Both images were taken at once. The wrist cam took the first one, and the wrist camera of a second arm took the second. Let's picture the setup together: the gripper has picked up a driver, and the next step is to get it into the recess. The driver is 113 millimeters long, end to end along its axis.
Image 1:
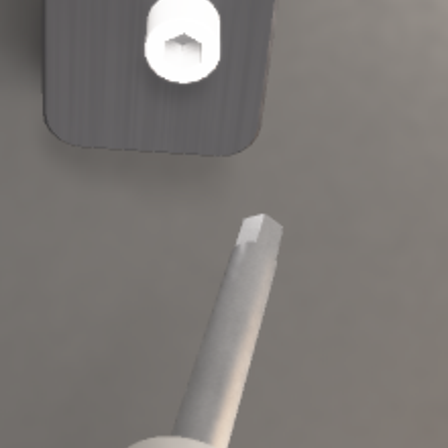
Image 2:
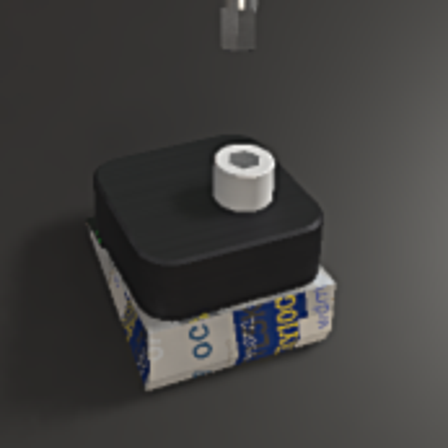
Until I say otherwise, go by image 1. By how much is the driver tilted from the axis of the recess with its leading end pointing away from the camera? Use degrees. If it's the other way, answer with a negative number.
7
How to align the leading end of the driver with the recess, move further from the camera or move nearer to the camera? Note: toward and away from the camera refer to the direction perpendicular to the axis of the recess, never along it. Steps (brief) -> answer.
Image 1: leading end at (262, 230), recess at (182, 51)
Image 2: leading end at (238, 48), recess at (244, 159)
Let g be the gap along the axis, d the offset away from image 1's camera, and s the offset to the right in image 1
s ≈ 14.9 mm
In image 1 it looks 32.5 mm out along the axis: 0.52 g + 0.85 d - 0.05 s = 32.5
In image 2 it looks 25.0 mm out along the axis: 0.84 g - 0.31 d - 0.45 s = 25.0
Solving: g = 42.6 mm, d = 13.1 mm
Answer: Nearer
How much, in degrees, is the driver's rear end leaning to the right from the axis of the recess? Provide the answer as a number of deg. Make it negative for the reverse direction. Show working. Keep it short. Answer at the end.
Leading end at (262, 230)
50 mm back along its center line: (208, 411)
If it were straight, that would be at (275, 442)
The difference has a component of 67.3 px to the left
At about 6.59 px/mm, that's 67.3 / 6.59 = 10.2 mm
Its rear end leans asin(10.2 / 50) = 12° that way, so its leading end points to the right
Answer: -12
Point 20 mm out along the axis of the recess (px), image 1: (181, 106)
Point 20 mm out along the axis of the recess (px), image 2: (246, 94)
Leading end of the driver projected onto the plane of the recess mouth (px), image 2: (233, 202)
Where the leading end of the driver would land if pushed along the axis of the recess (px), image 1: (254, 101)
